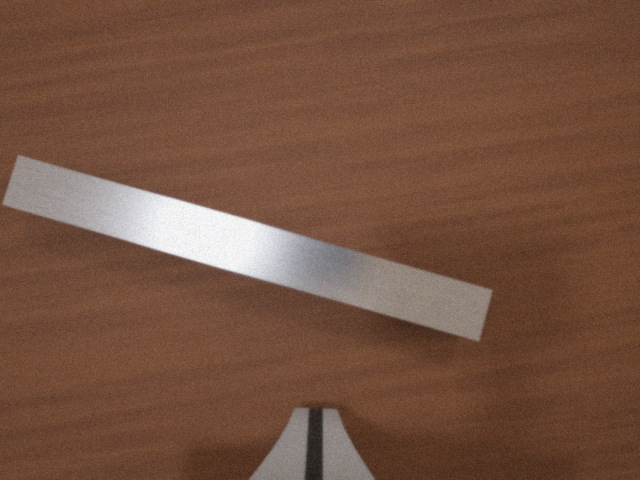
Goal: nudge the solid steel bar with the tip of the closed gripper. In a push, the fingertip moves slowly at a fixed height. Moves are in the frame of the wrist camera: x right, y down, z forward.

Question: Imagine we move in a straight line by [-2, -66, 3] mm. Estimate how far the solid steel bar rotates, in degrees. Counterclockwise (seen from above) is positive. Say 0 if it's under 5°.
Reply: 19
